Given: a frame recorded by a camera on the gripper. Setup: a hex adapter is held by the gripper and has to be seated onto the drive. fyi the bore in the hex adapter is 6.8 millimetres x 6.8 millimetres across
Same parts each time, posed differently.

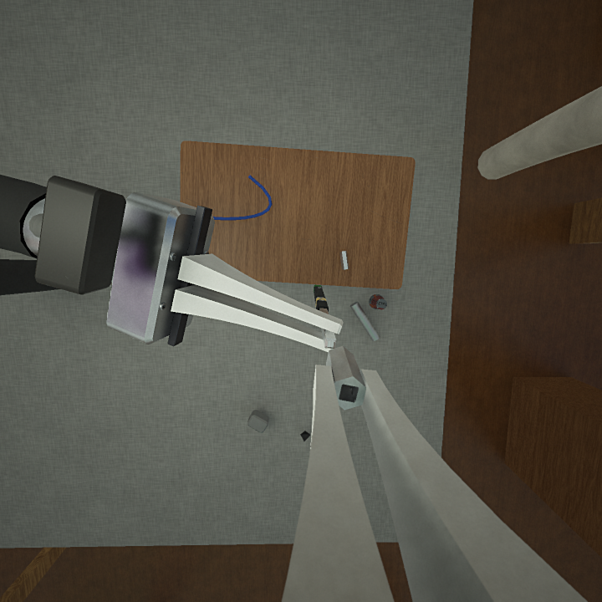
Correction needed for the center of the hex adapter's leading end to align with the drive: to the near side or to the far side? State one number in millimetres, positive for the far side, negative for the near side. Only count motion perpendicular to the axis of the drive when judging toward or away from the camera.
0.5
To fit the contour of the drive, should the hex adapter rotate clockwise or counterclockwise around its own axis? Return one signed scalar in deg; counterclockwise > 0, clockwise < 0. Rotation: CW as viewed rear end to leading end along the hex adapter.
6
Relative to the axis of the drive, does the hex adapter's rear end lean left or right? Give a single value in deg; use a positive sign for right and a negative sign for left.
0
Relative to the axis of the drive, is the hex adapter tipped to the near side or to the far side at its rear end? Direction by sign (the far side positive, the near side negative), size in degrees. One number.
-2
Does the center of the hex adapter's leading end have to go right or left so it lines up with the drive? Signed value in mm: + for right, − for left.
-2.8
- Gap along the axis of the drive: 24.0 mm

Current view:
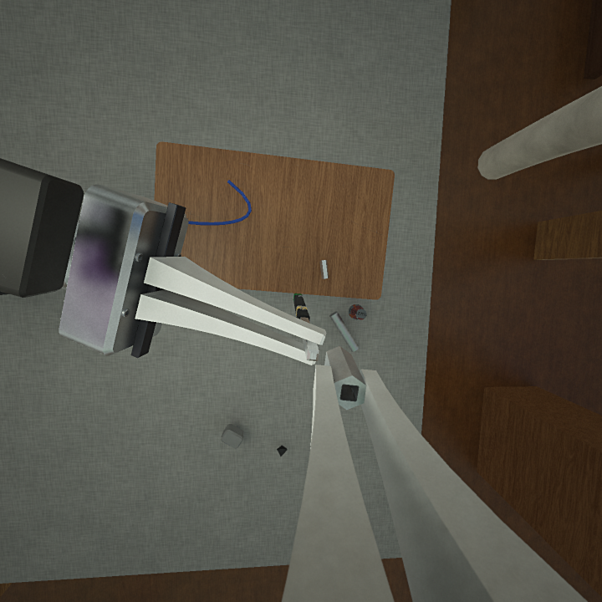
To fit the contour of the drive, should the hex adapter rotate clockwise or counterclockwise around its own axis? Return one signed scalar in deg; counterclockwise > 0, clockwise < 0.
0
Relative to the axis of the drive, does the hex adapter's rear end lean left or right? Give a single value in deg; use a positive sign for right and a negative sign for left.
-2
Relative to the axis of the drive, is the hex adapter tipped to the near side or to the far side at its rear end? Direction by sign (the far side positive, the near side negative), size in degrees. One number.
-1
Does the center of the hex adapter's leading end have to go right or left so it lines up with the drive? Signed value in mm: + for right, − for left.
-11.5
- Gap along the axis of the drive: 9.9 mm
